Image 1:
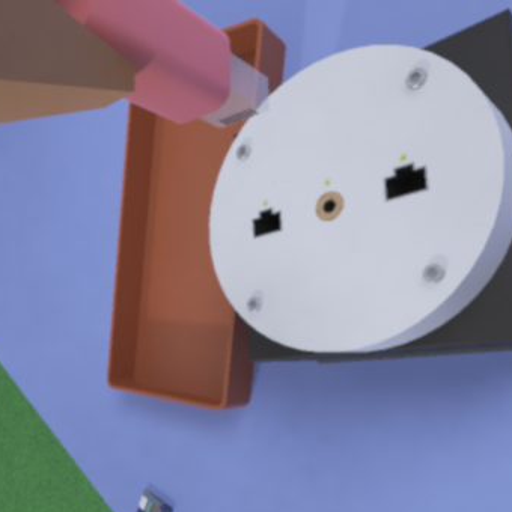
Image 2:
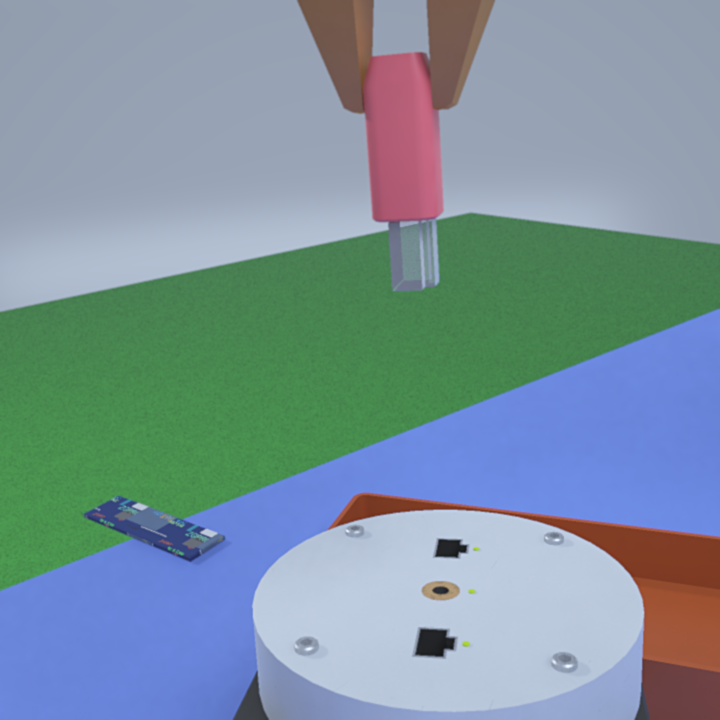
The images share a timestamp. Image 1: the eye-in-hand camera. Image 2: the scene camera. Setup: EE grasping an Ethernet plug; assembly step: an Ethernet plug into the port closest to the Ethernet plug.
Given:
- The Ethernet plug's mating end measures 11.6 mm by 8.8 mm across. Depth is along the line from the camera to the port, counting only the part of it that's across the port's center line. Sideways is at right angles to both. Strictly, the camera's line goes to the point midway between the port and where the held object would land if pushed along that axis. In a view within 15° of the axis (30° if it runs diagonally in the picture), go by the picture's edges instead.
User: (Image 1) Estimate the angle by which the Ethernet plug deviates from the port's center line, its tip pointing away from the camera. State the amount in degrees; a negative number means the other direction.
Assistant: 3
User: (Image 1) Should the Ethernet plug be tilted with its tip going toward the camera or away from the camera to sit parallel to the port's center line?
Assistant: toward
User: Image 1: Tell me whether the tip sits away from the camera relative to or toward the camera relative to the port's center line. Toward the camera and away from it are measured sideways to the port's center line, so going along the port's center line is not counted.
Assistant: toward
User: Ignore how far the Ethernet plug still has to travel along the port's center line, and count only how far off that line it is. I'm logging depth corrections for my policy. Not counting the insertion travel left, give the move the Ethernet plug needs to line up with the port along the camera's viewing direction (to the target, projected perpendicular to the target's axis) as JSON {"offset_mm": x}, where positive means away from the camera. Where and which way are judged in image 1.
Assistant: {"offset_mm": 1.3}
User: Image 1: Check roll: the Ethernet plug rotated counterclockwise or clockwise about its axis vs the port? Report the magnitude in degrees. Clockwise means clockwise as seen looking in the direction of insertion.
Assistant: clockwise, 4 degrees
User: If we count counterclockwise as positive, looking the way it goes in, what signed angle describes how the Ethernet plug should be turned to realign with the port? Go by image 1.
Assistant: 4°
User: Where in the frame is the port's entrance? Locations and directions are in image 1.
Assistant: [405, 183]
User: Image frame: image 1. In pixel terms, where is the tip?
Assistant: [243, 104]
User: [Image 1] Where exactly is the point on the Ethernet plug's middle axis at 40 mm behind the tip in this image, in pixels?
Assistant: [105, 26]
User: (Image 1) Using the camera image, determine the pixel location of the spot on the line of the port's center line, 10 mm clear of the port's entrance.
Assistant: [393, 177]
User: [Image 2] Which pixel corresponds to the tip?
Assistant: [412, 285]
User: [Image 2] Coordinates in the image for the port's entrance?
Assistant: [431, 642]
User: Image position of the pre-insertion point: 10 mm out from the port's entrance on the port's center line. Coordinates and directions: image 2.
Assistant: [430, 606]
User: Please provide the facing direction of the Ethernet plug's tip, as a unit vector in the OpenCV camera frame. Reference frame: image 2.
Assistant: [0.08, 0.96, 0.28]
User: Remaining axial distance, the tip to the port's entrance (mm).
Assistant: 89.0 mm
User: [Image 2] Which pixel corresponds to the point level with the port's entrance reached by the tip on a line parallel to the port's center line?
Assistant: [424, 642]
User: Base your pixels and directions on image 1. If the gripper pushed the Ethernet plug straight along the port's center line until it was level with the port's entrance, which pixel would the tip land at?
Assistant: [406, 189]
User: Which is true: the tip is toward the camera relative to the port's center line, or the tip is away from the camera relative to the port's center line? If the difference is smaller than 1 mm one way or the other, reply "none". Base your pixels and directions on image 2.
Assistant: none
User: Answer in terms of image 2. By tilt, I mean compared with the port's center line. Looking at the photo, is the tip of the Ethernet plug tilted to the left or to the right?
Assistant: To the right.
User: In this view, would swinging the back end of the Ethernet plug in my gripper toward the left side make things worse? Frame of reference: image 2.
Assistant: Yes
